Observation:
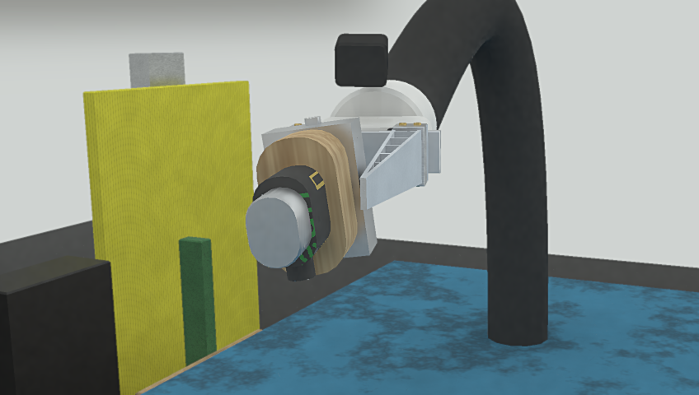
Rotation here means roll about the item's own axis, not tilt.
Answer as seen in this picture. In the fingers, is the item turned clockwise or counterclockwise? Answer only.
Counterclockwise
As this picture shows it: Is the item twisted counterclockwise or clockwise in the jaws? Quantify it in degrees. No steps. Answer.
7° counterclockwise
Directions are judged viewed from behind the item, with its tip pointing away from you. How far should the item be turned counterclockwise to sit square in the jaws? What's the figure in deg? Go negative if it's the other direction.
7
